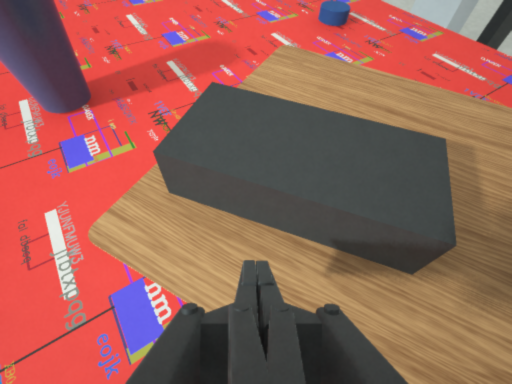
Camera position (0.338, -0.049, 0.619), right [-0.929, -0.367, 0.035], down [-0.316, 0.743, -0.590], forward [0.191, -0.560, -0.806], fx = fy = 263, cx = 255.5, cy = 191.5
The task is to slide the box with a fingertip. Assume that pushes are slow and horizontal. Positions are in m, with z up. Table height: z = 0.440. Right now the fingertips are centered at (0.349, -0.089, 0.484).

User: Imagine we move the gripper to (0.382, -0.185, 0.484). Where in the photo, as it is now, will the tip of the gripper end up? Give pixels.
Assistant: (261, 144)

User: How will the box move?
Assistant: It slides, and turns clockwise by about 25° (seen from above).
